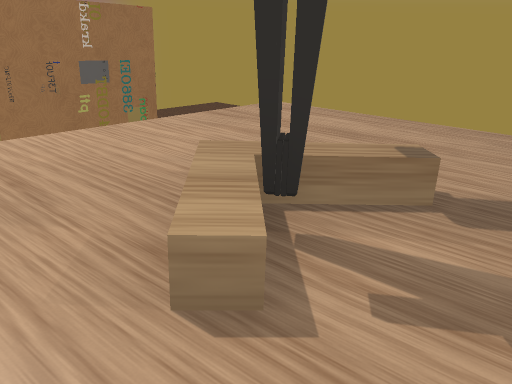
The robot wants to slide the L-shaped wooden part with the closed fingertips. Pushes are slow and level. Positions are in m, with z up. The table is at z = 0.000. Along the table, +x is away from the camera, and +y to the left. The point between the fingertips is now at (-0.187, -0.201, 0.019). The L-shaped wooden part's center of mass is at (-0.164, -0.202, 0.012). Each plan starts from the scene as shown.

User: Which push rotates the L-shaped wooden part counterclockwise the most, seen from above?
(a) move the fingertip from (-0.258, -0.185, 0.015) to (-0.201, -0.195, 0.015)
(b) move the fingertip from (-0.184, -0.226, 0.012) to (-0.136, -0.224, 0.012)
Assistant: (b)

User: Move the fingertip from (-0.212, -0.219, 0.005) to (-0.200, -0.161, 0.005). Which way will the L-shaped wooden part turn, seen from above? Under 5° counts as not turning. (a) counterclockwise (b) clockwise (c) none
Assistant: b

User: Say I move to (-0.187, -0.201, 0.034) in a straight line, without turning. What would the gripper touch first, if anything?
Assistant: Nothing

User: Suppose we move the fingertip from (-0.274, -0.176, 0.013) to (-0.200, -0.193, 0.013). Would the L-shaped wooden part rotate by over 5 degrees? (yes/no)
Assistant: no

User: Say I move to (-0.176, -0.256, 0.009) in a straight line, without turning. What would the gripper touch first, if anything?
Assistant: Nothing

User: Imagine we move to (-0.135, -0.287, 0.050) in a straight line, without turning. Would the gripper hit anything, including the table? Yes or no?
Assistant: No
